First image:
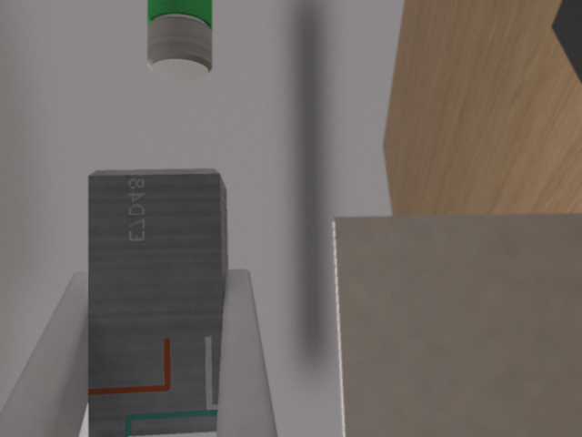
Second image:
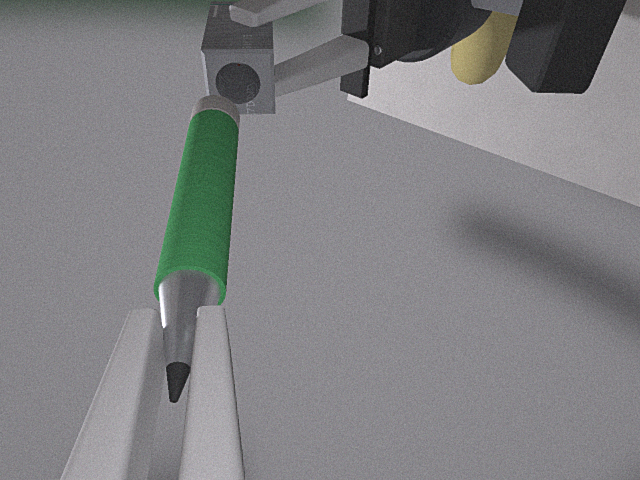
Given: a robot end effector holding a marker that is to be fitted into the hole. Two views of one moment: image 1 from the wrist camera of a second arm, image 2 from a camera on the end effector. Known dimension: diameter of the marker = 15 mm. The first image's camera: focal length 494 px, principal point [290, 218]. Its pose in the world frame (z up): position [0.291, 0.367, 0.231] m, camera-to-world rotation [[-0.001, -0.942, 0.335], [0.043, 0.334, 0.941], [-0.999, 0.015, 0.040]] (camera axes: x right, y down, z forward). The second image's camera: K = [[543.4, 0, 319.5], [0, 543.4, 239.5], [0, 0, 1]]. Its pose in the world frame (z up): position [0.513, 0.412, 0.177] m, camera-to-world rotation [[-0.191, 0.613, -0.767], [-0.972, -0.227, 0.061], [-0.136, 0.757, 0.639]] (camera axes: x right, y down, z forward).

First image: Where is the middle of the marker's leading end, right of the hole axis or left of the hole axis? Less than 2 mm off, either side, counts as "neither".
Right
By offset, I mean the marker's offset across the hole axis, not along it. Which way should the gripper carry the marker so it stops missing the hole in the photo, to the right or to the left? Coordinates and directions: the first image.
It should carry it to the left.
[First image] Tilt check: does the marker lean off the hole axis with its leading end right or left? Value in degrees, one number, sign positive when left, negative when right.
1
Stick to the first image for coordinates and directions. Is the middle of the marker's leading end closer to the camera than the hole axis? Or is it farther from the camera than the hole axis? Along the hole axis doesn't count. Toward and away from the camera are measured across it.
Farther
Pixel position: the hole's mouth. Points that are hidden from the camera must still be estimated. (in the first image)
[168, 178]
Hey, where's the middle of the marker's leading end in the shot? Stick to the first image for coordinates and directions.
[180, 70]
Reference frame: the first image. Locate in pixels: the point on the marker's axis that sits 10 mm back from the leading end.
[180, 28]
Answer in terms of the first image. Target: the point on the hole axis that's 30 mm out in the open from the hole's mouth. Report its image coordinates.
[167, 45]
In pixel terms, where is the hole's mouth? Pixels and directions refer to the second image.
[238, 83]
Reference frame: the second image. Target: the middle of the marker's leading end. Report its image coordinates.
[216, 115]
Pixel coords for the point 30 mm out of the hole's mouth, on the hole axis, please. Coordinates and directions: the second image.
[234, 126]
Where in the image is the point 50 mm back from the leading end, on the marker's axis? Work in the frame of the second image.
[201, 212]
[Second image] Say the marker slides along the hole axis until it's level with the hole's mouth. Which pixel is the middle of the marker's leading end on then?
[221, 78]
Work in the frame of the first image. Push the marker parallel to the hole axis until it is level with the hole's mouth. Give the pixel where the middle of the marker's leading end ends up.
[181, 181]
